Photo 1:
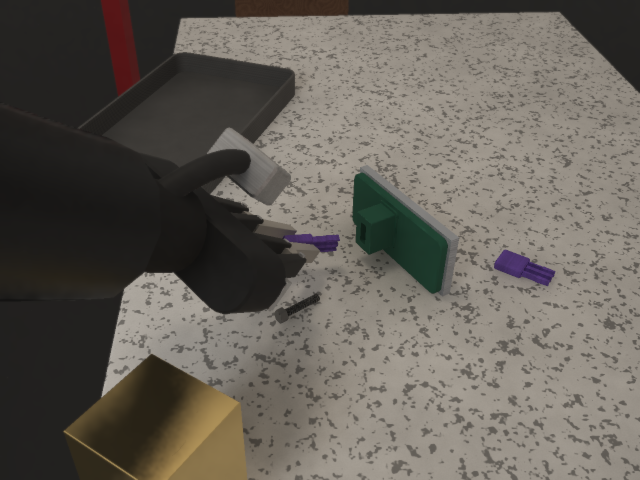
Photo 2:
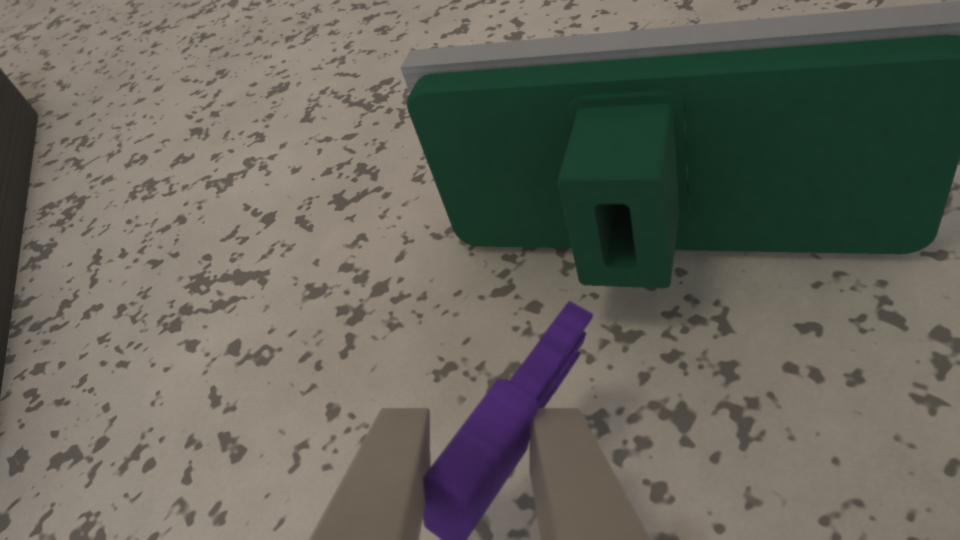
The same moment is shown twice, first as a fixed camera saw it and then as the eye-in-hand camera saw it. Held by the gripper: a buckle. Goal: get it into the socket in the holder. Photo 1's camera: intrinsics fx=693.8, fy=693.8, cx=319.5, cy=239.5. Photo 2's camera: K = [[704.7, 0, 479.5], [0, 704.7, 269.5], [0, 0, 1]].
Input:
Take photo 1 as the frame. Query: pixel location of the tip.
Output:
(337, 242)
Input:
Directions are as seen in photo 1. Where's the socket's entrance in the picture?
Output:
(363, 233)
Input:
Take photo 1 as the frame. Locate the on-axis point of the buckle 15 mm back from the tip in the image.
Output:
(318, 244)
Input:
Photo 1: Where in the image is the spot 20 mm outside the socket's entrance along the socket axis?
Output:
(340, 241)
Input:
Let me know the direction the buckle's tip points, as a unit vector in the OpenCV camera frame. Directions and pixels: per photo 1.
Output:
[0.97, -0.07, 0.25]
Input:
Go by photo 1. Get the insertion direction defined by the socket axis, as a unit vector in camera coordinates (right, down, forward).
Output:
[0.85, -0.32, 0.42]
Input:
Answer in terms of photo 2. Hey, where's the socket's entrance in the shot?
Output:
(616, 237)
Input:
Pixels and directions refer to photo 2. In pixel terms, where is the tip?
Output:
(574, 329)
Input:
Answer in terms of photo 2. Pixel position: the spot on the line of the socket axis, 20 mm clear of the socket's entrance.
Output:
(600, 318)
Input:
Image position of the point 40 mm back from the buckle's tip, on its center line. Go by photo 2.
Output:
(449, 505)
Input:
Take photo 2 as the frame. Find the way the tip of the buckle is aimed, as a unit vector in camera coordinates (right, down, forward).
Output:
[0.55, -0.63, 0.54]
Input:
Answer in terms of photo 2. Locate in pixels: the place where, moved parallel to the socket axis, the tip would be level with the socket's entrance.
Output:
(590, 254)
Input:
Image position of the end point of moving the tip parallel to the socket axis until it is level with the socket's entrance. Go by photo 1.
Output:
(358, 234)
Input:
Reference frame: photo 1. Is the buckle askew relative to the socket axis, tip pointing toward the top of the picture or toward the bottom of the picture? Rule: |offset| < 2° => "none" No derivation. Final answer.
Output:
down
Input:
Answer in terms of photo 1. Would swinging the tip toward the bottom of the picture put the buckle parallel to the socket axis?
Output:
no
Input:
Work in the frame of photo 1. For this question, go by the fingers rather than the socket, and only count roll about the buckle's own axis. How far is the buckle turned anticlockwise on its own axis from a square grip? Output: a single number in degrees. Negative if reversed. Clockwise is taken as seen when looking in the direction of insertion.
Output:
-4
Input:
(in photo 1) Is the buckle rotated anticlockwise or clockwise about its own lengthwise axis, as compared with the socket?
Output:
clockwise
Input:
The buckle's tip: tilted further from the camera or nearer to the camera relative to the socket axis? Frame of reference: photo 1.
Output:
nearer
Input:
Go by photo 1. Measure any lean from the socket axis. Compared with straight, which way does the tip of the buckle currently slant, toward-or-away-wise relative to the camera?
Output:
Toward the camera
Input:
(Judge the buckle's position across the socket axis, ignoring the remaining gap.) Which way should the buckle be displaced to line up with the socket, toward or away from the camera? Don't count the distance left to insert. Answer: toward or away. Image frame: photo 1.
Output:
toward
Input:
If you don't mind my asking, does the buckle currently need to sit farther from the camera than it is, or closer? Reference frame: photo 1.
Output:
closer
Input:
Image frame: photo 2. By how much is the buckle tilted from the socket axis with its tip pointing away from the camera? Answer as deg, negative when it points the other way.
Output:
0
